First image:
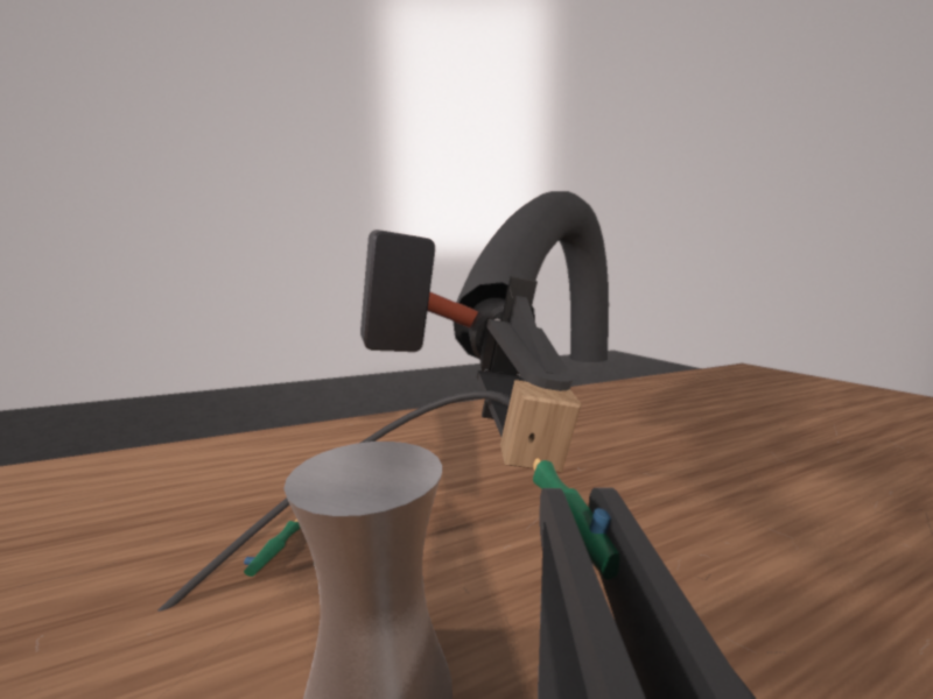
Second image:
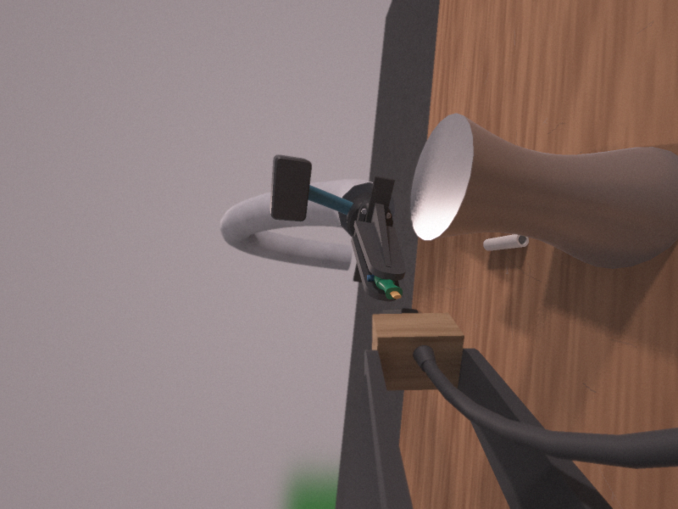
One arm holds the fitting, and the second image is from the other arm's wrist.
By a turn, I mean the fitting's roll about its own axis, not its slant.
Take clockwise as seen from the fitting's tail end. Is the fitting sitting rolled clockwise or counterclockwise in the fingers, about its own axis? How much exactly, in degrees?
clockwise, 15.0°

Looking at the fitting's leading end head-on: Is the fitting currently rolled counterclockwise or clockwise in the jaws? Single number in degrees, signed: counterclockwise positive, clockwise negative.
15.0

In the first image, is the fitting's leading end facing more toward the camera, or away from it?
away
